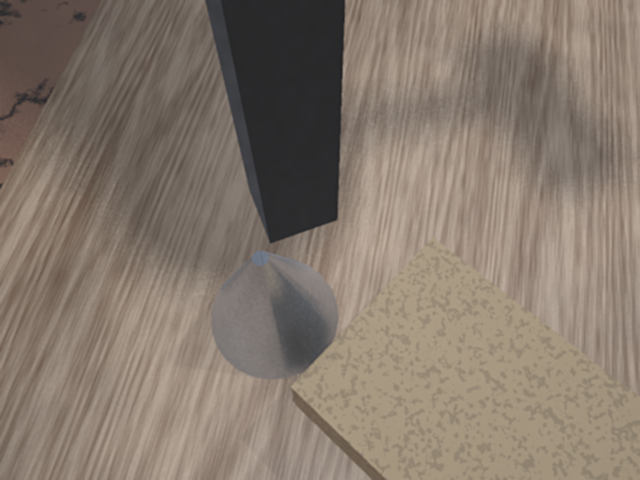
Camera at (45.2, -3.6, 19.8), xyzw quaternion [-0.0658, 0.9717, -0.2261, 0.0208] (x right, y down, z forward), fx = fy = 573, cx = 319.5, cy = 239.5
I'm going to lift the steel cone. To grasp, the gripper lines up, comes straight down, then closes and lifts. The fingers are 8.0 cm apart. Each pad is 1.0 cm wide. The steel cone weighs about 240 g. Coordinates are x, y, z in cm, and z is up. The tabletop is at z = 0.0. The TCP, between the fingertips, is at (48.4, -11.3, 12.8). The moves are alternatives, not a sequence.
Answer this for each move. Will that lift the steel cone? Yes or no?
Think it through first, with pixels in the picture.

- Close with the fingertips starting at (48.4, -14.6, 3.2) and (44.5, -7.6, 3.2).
Open fingertips: (278, 159) and (370, 375)
Their height above the table: 3.2 cm
Way in: clear.
Between the pads: nothing. They close 0.4 cm to the side of it.
Answer: No

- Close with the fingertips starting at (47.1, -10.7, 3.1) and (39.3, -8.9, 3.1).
Open fingertips: (296, 268) and (549, 355)
Their height above the table: 3.1 cm
Way in: a finger hits the steel cone at (265, 252).
Answer: No
